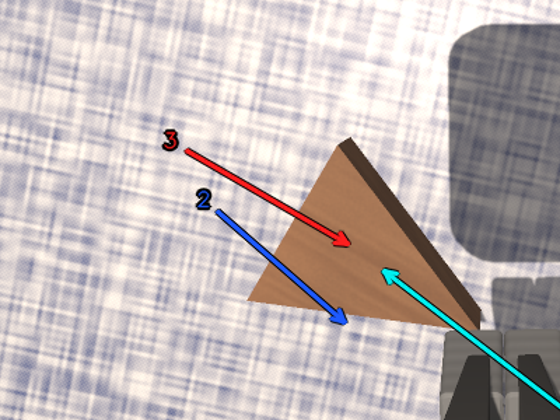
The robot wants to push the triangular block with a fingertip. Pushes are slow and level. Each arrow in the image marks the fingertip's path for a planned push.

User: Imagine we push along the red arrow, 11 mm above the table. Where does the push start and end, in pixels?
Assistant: From (187, 151) to (347, 243)

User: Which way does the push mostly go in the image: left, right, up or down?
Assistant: right

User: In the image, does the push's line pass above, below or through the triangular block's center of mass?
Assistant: Through it

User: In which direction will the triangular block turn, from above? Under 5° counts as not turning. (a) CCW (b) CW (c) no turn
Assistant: c
